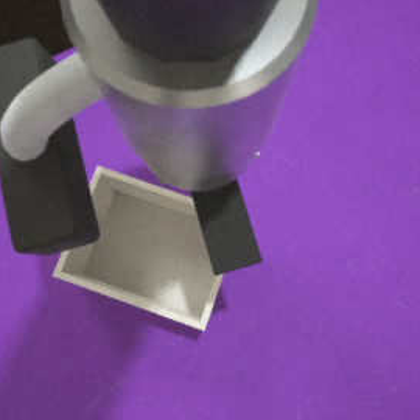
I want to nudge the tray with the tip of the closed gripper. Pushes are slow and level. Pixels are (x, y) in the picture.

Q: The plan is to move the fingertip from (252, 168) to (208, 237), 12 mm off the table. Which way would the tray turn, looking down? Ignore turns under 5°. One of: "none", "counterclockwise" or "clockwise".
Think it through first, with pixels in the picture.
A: In the picture, it goes mostly down.
The center of mass is at (154, 249).
The push's line passes right of the center of mass.
Pushing down, right of the center of mass, turns it clockwise.
Answer: clockwise
